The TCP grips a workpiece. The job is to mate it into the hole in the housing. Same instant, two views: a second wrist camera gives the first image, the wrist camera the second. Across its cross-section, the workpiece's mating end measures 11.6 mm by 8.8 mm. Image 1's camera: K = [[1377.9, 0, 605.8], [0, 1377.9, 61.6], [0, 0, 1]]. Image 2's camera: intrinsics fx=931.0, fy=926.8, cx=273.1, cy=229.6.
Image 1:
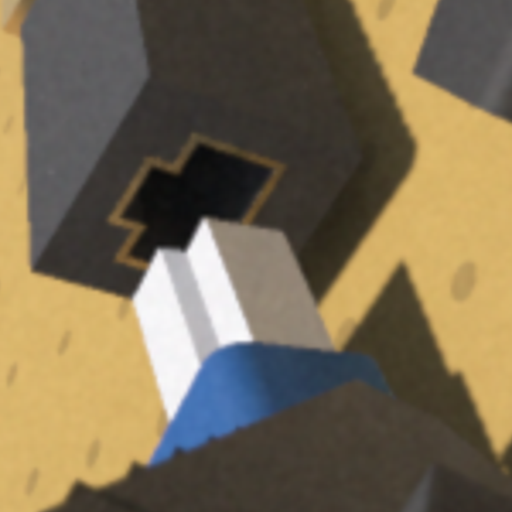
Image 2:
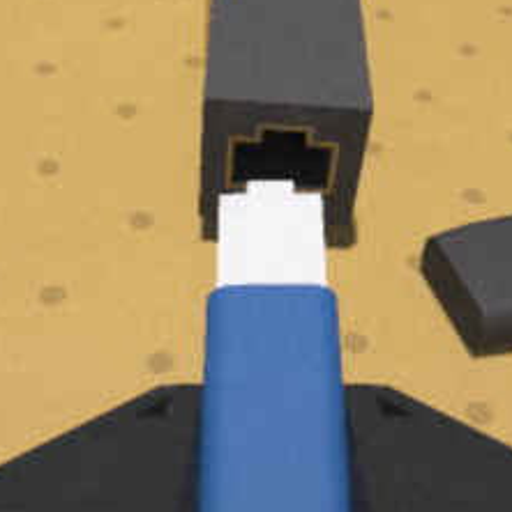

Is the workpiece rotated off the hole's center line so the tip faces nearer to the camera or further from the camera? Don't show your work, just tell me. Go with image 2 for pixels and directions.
Nearer

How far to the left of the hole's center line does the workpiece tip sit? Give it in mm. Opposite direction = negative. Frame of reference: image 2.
1

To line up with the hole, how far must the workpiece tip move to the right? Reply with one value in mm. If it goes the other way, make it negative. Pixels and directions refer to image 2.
1
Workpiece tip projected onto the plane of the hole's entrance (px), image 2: (270, 169)

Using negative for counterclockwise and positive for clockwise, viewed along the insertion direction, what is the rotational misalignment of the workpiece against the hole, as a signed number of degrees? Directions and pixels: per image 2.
-4.8°

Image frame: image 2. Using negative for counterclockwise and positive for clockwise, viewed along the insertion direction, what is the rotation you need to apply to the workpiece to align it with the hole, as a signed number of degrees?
+4.8°

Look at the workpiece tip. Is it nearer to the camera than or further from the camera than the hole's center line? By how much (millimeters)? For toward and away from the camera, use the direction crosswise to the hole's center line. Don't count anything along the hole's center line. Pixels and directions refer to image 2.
1 mm further
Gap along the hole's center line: 7 mm
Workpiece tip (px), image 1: (213, 282)
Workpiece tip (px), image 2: (270, 211)
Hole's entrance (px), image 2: (281, 166)
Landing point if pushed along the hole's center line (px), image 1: (201, 226)
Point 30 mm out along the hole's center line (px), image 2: (282, 362)
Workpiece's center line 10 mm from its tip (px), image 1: (245, 368)
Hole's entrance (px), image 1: (201, 212)

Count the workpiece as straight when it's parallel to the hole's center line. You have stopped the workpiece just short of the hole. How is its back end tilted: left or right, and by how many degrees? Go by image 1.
Right, 5.7°

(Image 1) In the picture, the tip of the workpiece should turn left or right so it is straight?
right

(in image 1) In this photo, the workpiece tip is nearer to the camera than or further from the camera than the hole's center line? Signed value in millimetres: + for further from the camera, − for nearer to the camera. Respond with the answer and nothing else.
1

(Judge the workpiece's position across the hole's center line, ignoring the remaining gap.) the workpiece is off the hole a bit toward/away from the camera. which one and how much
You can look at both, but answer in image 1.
away, 1 mm
